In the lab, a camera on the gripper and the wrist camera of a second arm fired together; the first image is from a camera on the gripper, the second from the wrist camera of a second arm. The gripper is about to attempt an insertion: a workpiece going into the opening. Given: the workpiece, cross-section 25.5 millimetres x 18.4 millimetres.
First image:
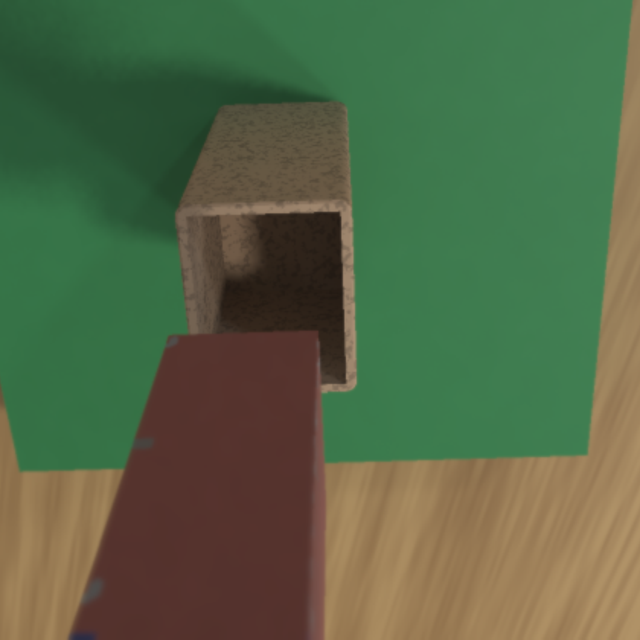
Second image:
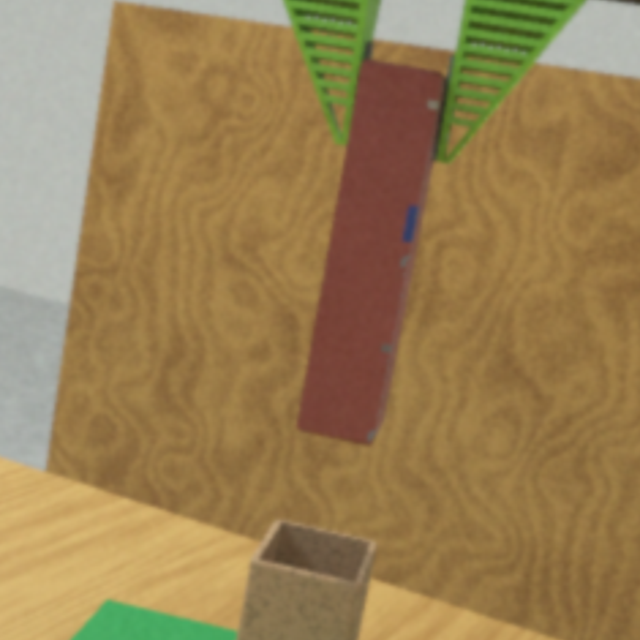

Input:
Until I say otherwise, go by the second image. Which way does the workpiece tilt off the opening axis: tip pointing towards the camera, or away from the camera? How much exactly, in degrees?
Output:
0°
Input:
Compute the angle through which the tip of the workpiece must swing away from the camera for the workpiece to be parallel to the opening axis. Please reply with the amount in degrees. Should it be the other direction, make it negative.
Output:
0
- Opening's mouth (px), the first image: (269, 303)
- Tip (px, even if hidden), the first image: (251, 415)
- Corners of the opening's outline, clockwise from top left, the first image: (185, 216), (340, 211), (346, 383), (204, 388)
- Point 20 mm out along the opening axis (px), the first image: (260, 367)
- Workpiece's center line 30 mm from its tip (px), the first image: (227, 582)
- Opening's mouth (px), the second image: (316, 550)
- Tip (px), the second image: (340, 427)
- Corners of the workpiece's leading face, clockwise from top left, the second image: (315, 410), (379, 424), (368, 446), (299, 431)
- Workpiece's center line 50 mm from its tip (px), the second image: (378, 225)
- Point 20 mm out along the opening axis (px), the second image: (330, 473)
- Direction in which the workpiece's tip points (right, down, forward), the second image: [-0.17, 0.97, 0.17]
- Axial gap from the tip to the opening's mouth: 31.9 mm
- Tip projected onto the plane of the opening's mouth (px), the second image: (318, 550)
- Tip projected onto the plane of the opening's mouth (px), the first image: (267, 304)
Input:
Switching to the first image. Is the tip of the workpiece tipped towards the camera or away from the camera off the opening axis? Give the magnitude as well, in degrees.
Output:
0°
